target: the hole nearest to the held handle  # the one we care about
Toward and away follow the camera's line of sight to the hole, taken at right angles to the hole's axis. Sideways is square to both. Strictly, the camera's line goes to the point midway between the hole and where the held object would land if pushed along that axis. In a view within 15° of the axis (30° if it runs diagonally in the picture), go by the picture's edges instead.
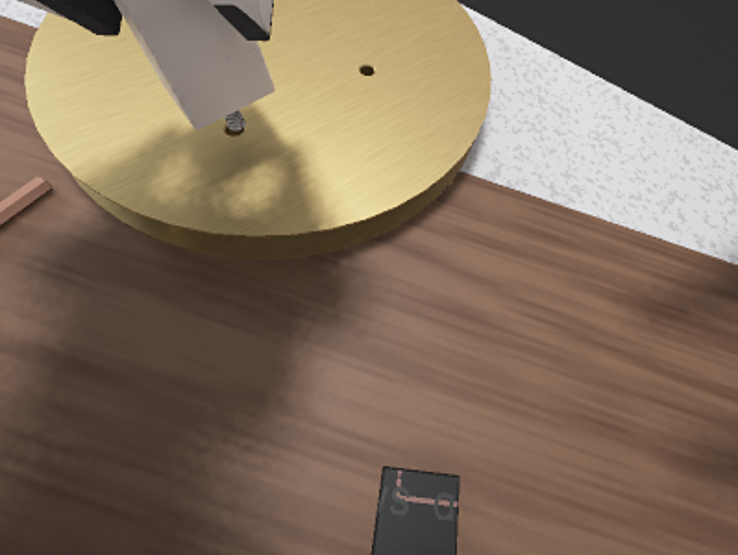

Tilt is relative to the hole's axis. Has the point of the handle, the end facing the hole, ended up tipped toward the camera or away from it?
Toward the camera
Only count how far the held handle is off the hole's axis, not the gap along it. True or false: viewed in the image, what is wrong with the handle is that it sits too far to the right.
True
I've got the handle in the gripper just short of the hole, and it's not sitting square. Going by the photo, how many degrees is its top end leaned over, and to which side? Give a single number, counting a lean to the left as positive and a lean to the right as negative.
8°
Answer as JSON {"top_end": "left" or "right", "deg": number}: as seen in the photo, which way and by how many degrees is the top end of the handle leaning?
{"top_end": "left", "deg": 8}
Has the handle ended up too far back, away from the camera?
No
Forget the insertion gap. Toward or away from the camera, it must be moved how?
Away from the camera
